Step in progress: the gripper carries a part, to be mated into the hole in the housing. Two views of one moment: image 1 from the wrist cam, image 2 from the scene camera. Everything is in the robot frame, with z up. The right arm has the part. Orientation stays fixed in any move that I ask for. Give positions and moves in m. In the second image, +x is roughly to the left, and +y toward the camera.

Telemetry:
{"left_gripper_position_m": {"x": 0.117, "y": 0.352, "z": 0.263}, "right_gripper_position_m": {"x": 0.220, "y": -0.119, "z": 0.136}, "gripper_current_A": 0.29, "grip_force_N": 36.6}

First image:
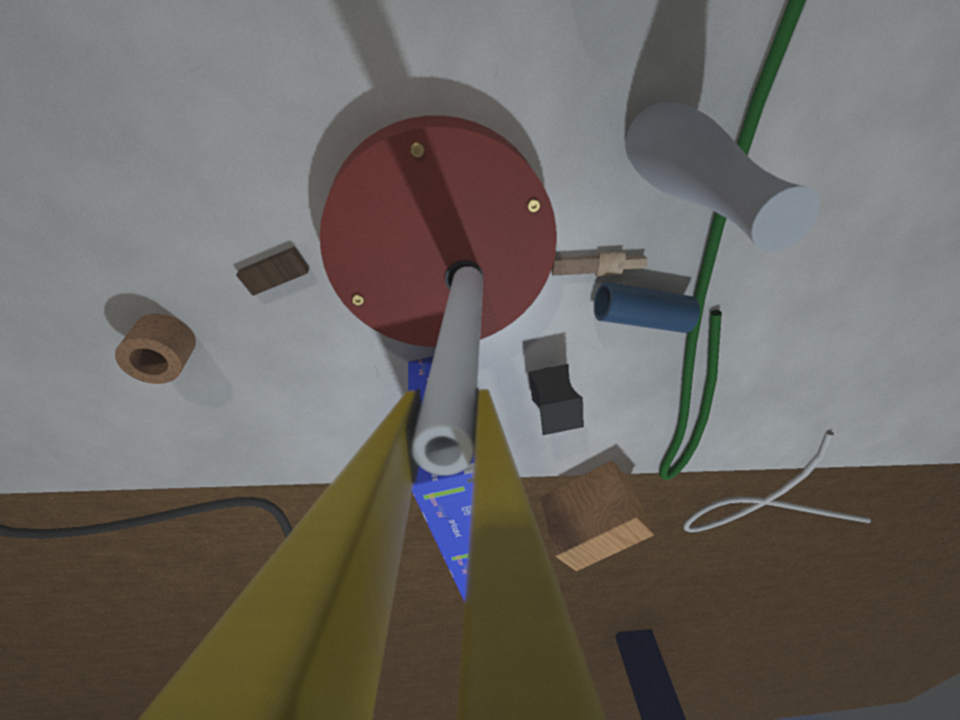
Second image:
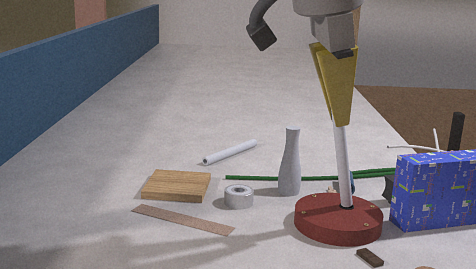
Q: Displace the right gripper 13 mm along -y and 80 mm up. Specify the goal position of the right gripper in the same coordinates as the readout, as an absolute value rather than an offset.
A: {"x": 0.220, "y": -0.132, "z": 0.216}
